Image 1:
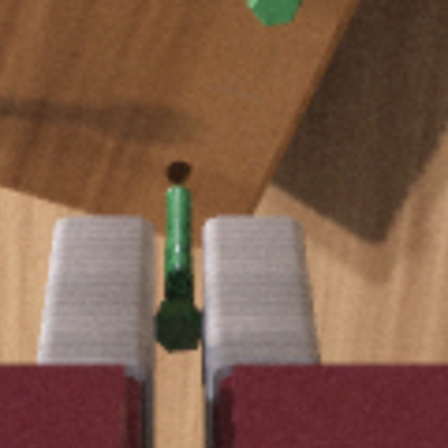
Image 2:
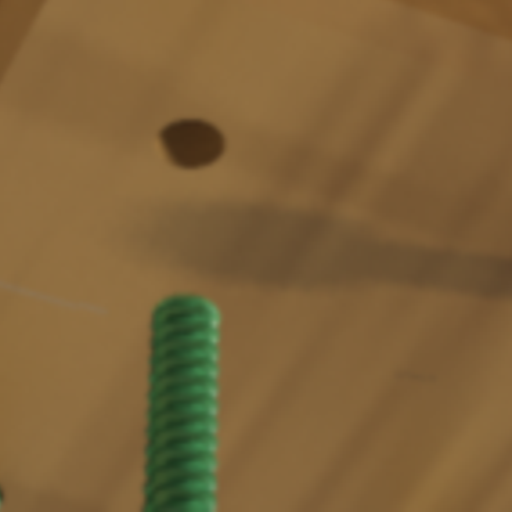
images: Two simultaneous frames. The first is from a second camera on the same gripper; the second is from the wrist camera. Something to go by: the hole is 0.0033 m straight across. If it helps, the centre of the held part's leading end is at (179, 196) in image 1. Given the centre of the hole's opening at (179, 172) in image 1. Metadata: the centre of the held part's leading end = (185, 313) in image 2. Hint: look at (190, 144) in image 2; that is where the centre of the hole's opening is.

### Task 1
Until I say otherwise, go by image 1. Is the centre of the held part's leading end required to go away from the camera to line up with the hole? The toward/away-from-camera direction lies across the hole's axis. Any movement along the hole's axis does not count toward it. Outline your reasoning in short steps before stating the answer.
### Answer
Image 1: tip at (179, 196), hole at (179, 172)
Image 2: tip at (185, 313), hole at (190, 144)
Let g be the gap along the axis, d the offset away from image 1's camera, and s the offset to the right in image 1
s ≈ 0.0 mm
In image 1 it looks 2.6 mm out along the axis: 0.55 g + 0.84 d = 2.6
In image 2 it looks 6.6 mm out along the axis: 0.76 g - 0.64 d - 0.04 s = 6.6
Solving: g = 7.3 mm, d = -1.7 mm
Answer: yes
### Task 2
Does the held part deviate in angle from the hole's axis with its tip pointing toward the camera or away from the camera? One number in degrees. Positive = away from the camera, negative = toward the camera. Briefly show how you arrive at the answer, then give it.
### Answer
If it were straight, the held part would be seen about 34° from end-on
It's seen about 32° from end-on
Its tail end leans 34 - 32 = 2° toward the camera, so its tip points away from the camera
Answer: 2
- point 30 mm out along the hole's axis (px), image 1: (176, 340)
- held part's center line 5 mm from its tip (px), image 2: (181, 430)
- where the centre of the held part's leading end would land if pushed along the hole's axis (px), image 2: (187, 169)
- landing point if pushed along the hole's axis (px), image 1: (179, 160)
